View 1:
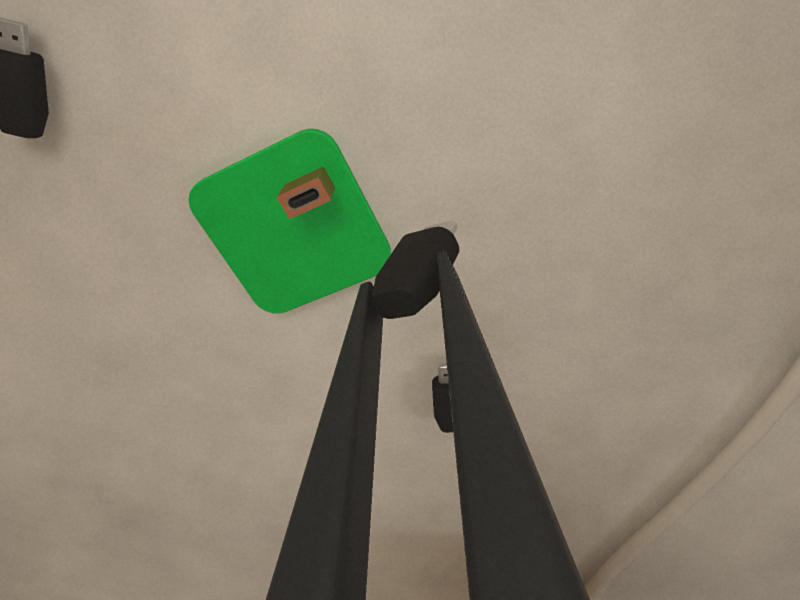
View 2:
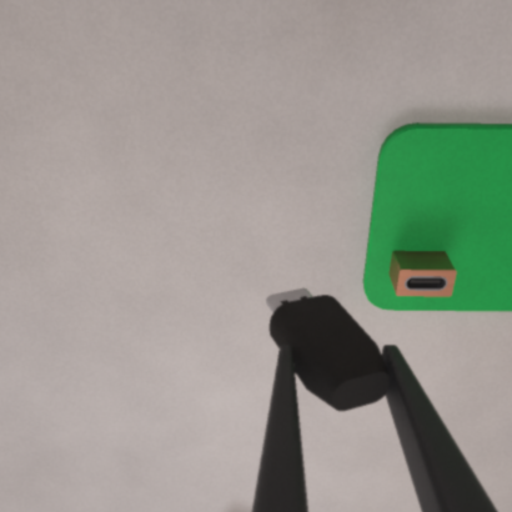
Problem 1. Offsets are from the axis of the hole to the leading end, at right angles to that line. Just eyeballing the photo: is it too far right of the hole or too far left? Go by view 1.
It's too far right.
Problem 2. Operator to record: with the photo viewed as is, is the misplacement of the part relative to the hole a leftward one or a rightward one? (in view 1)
Rightward
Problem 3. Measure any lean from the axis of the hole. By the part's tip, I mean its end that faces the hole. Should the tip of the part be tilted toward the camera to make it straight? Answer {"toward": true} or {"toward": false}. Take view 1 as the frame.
{"toward": false}
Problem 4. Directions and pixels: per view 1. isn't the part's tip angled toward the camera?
yes
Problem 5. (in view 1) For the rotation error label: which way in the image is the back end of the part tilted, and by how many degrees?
Left, 16°
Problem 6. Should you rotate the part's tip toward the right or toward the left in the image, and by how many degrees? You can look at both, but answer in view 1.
Toward the left, 16°
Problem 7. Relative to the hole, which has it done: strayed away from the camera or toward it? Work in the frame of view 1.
toward
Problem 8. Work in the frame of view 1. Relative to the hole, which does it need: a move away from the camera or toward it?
away
